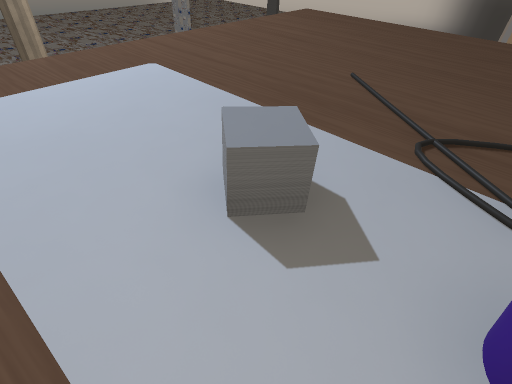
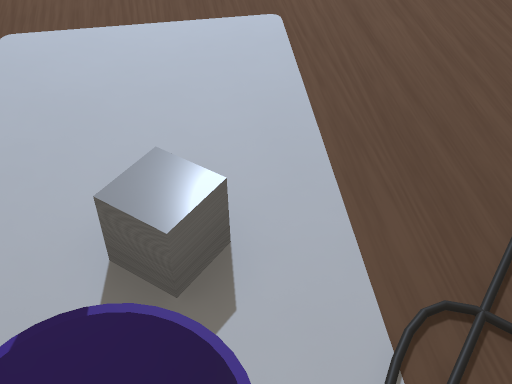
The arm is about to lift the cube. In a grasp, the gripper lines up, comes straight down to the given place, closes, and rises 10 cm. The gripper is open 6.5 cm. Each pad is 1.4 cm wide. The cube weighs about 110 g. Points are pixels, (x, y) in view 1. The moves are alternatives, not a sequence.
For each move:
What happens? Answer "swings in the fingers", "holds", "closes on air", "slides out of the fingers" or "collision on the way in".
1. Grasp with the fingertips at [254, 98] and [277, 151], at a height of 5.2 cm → closes on air
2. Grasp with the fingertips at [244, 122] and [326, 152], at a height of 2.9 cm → slides out of the fingers
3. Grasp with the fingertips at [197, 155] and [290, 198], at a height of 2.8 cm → slides out of the fingers
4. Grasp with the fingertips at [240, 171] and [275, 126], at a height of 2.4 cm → collision on the way in
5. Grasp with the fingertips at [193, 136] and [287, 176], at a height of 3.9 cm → slides out of the fingers
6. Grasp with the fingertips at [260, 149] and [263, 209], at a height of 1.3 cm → holds
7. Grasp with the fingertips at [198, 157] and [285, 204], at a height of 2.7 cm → slides out of the fingers
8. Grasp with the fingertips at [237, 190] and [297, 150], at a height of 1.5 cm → collision on the way in
